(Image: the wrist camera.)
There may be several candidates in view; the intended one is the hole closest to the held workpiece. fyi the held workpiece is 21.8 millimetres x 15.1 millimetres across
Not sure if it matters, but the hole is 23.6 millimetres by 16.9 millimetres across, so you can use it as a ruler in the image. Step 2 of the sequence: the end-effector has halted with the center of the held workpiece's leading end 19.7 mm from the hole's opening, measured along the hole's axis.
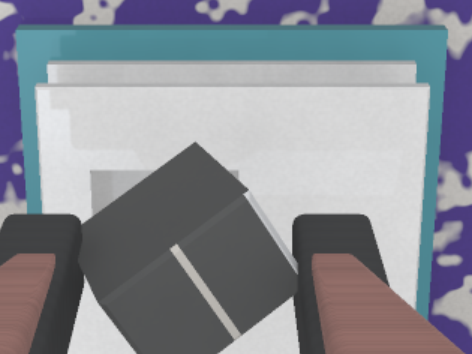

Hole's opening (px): x=165, y=218
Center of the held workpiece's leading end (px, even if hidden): x=159, y=227
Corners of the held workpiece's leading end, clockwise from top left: x=70, y=235, x=192, y=146, x=242, y=220, x=125, y=308
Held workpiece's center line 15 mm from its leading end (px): x=189, y=267
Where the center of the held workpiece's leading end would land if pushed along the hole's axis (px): x=166, y=170
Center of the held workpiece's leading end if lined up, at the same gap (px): x=157, y=280
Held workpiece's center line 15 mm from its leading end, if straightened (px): x=152, y=282
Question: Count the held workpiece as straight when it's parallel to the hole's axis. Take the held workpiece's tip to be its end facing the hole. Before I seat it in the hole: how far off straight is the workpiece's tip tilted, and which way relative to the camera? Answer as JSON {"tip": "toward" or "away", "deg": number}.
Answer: {"tip": "away", "deg": 8.6}
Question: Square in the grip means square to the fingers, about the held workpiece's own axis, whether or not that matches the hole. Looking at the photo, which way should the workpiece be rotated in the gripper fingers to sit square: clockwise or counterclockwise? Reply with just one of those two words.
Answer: clockwise
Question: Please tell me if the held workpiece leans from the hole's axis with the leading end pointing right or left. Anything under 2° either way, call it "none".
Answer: Left
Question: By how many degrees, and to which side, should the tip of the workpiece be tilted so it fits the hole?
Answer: 17.2° to the right
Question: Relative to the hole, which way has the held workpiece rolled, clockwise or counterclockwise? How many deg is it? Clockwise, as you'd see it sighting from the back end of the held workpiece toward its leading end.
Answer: 31.3° counterclockwise
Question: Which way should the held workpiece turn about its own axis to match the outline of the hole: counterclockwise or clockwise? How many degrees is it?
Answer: 31.3° clockwise
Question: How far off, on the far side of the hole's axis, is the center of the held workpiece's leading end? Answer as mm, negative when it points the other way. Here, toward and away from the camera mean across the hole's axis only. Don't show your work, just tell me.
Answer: -8.3
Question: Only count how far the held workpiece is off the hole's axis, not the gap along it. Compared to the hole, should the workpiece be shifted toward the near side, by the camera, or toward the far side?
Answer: Toward the far side, 8.3 mm.
